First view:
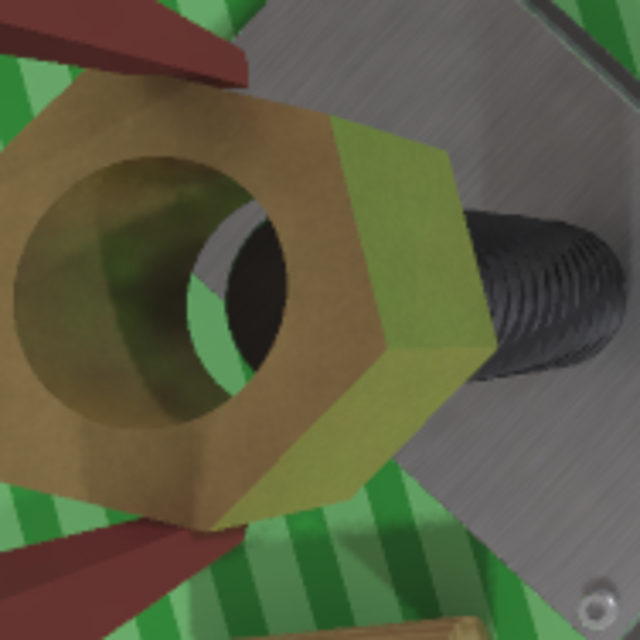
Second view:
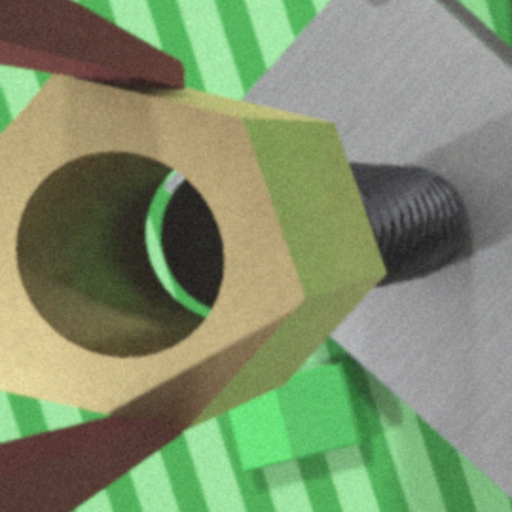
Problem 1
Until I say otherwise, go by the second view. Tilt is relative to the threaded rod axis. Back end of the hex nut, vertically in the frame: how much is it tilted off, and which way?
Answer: 3°, down
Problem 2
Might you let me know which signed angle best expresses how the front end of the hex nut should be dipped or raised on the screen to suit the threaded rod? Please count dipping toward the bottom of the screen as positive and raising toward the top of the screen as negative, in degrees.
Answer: +3°
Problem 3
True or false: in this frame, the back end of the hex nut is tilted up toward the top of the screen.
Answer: False
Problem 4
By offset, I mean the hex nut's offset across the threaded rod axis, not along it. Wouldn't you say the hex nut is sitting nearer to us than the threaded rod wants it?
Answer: Yes
